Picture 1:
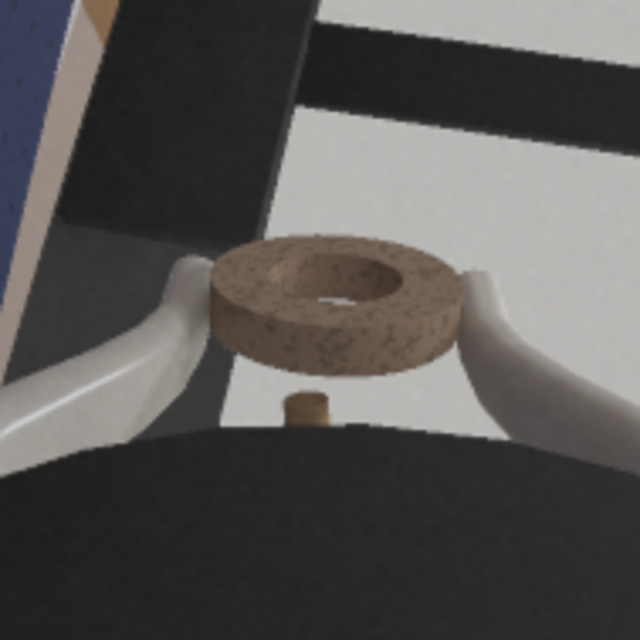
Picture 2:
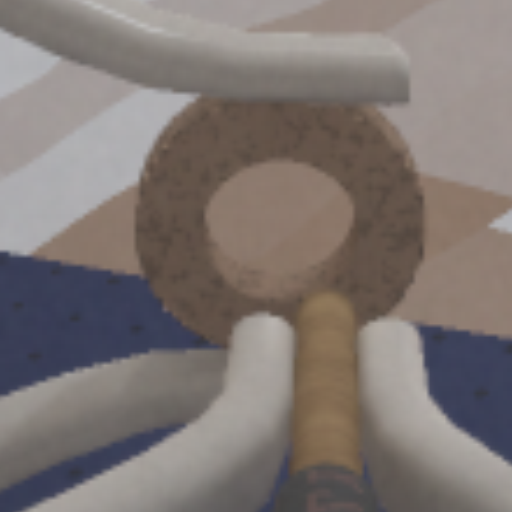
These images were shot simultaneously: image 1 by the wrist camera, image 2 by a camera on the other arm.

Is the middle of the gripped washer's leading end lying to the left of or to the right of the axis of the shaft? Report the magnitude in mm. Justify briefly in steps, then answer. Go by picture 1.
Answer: Leading end at (333, 324), shaft at (305, 399)
Gap along the axis ≈ 13.0 mm
Pushed straight on, it lands at (341, 412)
Its miss has a component of 35.2 px to the right
Scale that way ≈ 7.23 px/mm
Offset = 35.2 / 7.23 = 4.9 mm
=> Right, 4.9 mm

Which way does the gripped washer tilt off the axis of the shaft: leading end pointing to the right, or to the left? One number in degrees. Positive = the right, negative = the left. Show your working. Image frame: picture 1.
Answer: Leading end at (333, 324)
10 mm back along its center line: (337, 254)
If it were straight, that would be at (327, 253)
The difference has a component of 10.2 px to the right
At about 7.64 px/mm, that's 10.2 / 7.64 = 1.3 mm
Its rear end leans asin(1.3 / 10) = 7° that way, so its leading end points to the left
=> -7

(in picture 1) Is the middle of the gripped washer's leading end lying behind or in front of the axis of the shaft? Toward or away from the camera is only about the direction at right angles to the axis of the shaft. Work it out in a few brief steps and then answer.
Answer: Picture 1: leading end at (333, 324), shaft at (305, 399)
Picture 2: leading end at (280, 232), shaft at (325, 317)
Let g be the gap along the axis, d the offset away from picture 1's camera, and s the offset to the right in picture 1
s ≈ 4.9 mm
In picture 1 it looks 9.6 mm out along the axis: 0.92 g + 0.4 d - 0.01 s = 9.6
In picture 2 it looks -5.1 mm across the axis (right is positive): 0.99 d + 0.11 s = -5.1
Solving: g = 13.0 mm, d = -5.7 mm
=> In front

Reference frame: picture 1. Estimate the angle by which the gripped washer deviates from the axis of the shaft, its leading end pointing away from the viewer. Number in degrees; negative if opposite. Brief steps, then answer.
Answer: If it were straight, the gripped washer would be seen about 69° from end-on
It's seen about 67° from end-on
Its rear end leans 69 - 67 = 2° toward the viewer, so its leading end points away from the viewer
=> +2
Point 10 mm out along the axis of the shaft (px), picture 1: (298, 334)
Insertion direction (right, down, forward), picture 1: [0.10, 0.98, 0.19]
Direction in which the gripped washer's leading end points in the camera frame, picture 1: [-0.04, 0.97, 0.24]
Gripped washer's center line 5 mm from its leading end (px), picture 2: (279, 213)
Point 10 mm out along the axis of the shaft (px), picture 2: (325, 286)
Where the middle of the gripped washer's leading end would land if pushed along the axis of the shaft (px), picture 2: (277, 269)
